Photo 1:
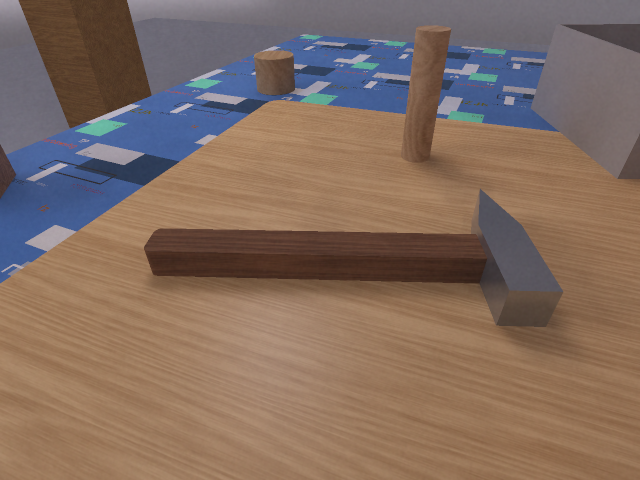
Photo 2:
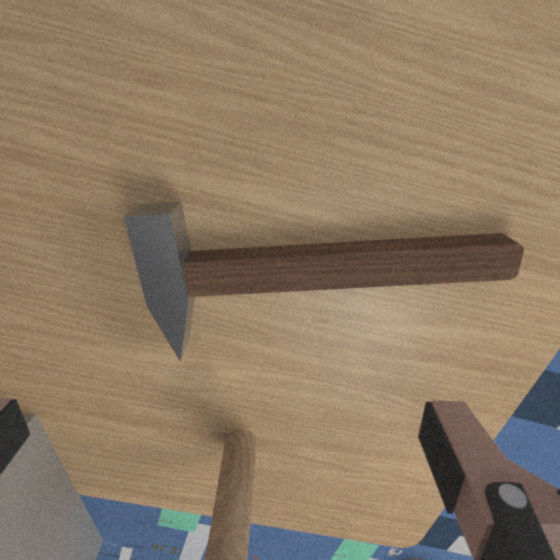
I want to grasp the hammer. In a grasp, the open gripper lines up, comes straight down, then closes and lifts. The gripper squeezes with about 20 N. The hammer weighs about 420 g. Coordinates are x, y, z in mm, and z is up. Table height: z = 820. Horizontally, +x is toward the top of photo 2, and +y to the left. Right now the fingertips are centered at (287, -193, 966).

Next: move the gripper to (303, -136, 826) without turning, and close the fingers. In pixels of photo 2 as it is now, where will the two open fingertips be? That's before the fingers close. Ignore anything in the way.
(67, 207) and (248, 207)

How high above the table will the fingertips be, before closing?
6 mm

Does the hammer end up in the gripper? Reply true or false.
true
